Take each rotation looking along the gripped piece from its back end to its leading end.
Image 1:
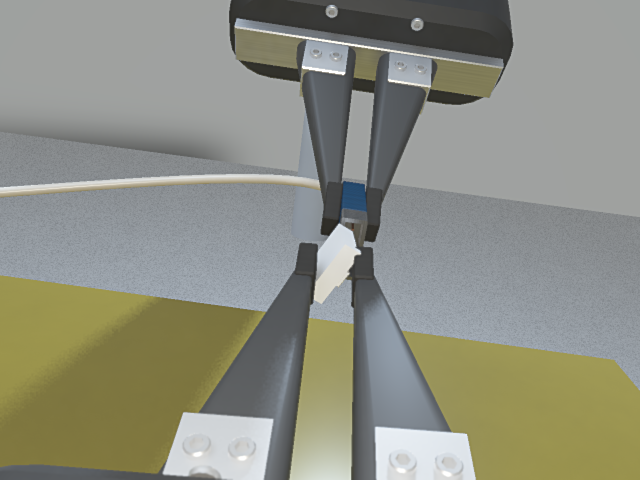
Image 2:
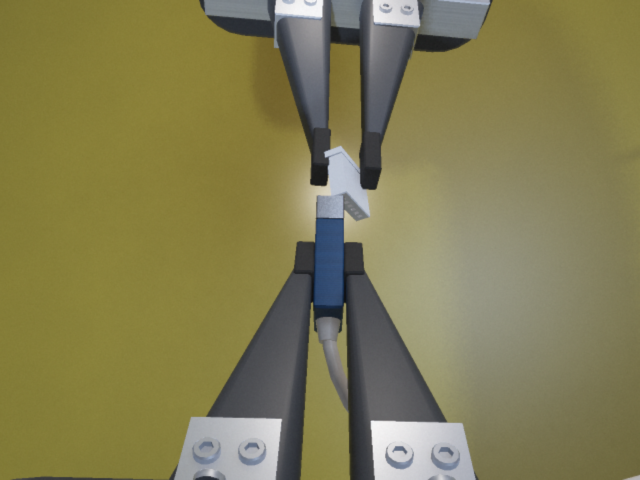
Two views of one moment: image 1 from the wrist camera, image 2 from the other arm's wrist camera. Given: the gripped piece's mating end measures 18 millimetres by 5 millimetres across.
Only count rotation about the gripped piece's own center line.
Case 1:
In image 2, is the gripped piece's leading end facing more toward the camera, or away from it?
Toward
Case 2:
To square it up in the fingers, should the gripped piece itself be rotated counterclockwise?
Yes
